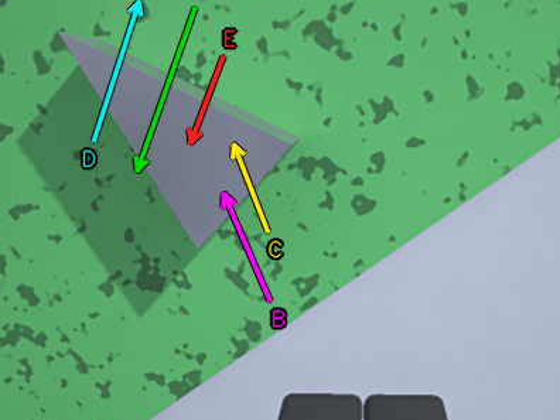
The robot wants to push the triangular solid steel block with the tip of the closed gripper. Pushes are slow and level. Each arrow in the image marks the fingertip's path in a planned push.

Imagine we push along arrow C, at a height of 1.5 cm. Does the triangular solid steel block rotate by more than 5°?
Yes.
